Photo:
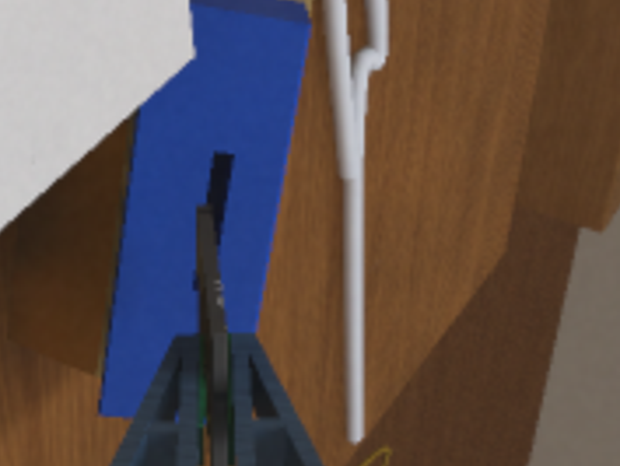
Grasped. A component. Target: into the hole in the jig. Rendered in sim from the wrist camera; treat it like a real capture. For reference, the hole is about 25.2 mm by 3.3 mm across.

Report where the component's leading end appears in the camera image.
[204, 272]
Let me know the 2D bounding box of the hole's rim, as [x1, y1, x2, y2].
[192, 151, 234, 292]
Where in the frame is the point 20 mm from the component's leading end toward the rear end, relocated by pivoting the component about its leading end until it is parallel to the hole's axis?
[203, 335]
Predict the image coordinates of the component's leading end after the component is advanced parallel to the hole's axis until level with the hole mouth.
[204, 222]
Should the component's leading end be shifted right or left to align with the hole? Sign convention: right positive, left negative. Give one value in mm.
1.3
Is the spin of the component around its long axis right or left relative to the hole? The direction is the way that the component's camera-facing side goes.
left
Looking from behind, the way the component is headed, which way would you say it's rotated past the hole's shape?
Counterclockwise.
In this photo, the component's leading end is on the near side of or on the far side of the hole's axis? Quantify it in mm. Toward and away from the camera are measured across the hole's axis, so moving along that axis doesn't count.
0.2 mm to the near side
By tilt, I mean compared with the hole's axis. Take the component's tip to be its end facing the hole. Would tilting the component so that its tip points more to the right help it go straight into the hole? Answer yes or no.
yes
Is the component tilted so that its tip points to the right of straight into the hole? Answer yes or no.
no
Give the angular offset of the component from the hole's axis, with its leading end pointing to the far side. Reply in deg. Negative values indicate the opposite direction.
-8
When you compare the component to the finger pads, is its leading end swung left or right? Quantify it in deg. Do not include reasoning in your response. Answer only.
4 degrees left
